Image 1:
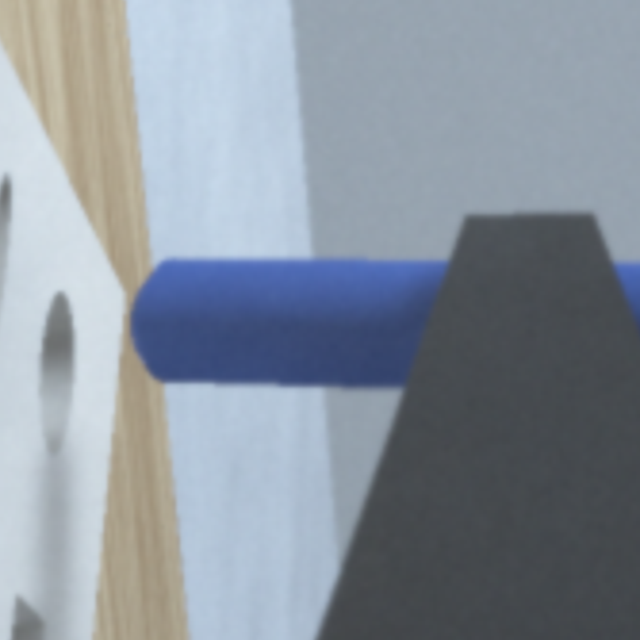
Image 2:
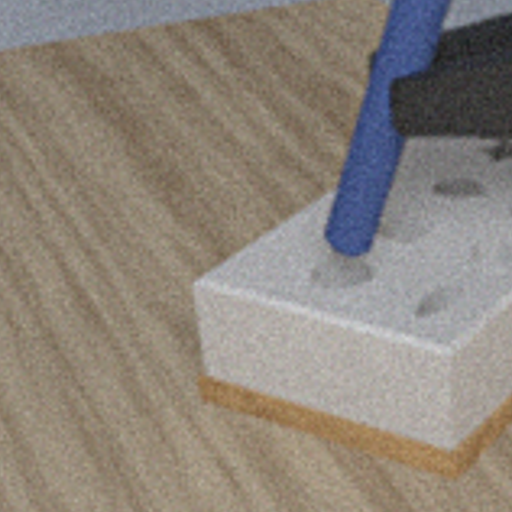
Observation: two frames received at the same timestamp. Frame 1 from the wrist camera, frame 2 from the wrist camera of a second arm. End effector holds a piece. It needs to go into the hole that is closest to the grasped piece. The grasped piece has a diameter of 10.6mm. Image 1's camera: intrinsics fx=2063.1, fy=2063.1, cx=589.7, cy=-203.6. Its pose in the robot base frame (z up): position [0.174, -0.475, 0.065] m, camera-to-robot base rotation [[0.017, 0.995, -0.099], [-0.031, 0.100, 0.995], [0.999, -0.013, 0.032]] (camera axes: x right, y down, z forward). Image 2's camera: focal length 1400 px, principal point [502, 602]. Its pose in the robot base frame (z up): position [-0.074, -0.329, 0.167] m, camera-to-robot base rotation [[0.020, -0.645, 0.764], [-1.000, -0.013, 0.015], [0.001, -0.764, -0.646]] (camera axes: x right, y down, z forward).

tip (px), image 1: [150, 319]
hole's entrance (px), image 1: [57, 372]
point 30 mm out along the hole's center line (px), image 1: [399, 364]
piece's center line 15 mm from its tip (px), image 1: [305, 322]
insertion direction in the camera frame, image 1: [-1.00, 0.01, -0.03]
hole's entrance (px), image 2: [342, 273]
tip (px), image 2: [345, 248]
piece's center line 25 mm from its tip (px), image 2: [378, 141]
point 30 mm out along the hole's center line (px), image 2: [331, 140]
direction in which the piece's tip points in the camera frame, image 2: [-0.34, 0.71, 0.62]
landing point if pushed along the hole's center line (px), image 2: [348, 284]
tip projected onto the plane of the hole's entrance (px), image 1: [53, 321]
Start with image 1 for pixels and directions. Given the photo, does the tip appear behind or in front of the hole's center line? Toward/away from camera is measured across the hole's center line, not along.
in front
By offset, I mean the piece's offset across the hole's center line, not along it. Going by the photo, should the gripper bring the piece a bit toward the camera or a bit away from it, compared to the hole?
A bit away from the camera, 2.5 mm.
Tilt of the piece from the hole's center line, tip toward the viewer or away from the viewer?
away
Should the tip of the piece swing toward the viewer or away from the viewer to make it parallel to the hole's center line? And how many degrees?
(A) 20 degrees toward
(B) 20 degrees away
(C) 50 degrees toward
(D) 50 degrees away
A
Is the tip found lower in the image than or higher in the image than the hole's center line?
higher
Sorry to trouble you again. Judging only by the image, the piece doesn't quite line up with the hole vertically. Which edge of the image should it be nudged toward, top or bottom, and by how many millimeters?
Bottom, 4.3 mm
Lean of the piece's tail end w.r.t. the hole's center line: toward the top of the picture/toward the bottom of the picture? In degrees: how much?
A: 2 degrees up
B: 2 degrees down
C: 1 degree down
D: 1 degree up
B
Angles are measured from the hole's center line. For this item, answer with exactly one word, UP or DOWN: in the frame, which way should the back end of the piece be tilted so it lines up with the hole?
UP
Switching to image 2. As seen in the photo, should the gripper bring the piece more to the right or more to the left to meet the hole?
It should bring it more to the left.
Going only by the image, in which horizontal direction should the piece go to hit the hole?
Leftward
